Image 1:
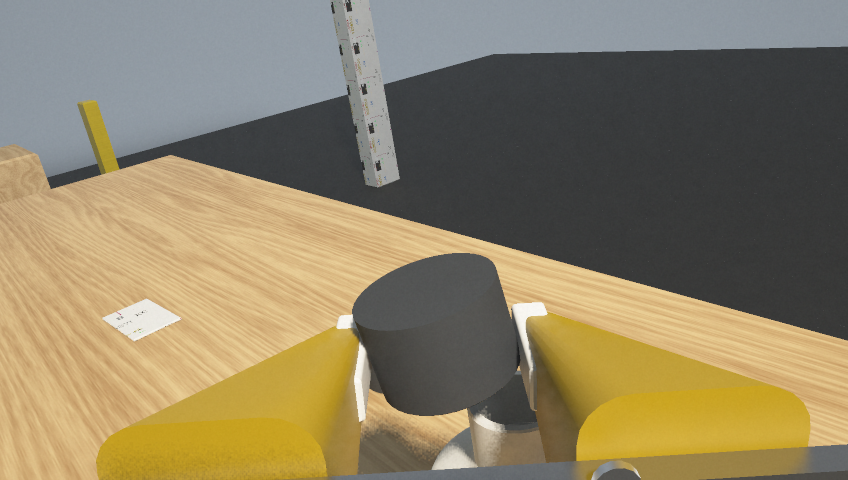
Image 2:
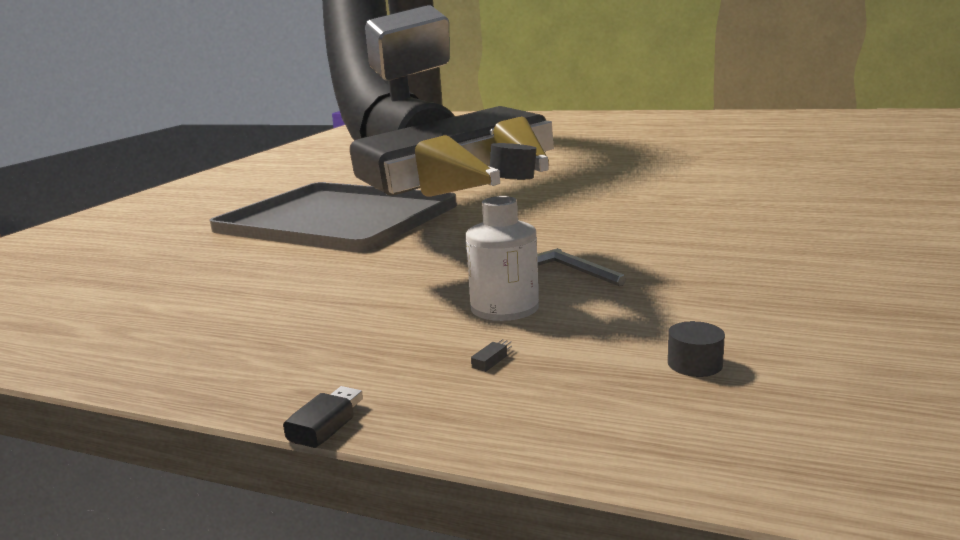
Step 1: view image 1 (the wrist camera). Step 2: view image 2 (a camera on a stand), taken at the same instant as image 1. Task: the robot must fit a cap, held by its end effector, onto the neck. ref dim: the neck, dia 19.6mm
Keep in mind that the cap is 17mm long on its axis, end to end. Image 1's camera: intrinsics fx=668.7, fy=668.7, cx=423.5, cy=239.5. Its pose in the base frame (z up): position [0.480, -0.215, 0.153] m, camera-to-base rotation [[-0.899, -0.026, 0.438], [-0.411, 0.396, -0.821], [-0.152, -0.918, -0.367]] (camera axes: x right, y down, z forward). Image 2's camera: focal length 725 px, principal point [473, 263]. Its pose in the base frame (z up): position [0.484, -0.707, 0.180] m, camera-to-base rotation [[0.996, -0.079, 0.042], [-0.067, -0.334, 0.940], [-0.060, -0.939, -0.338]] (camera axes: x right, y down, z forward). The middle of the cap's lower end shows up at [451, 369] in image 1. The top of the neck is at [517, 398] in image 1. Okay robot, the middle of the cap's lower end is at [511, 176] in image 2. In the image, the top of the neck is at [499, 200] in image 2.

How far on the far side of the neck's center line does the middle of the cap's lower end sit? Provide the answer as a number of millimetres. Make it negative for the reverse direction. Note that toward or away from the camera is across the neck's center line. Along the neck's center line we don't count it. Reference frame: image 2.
9.9
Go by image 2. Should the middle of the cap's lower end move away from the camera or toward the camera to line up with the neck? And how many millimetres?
Toward, 9.9 mm
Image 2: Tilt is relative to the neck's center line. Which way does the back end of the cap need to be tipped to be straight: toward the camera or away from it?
The back end needs to be tipped toward the camera.
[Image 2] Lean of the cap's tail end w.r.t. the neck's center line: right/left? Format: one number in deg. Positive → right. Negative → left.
7.4
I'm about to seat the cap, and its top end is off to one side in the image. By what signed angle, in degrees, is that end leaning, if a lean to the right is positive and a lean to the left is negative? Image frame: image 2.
7.4°
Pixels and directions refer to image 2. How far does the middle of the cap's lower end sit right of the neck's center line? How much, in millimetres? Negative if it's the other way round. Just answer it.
7.4
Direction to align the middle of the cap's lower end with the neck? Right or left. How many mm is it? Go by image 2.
Left, 7.4 mm
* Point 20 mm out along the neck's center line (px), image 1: [506, 305]
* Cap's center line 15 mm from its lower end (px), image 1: [426, 297]
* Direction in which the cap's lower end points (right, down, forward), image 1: [0.30, 0.89, 0.35]
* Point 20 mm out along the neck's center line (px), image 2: [497, 165]
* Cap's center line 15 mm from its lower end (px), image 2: [513, 149]
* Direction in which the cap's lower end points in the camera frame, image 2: [-0.07, 0.96, 0.27]
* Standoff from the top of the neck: 11.3 mm
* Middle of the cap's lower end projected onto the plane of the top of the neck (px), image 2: [512, 195]
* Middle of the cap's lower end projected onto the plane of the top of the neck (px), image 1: [459, 421]
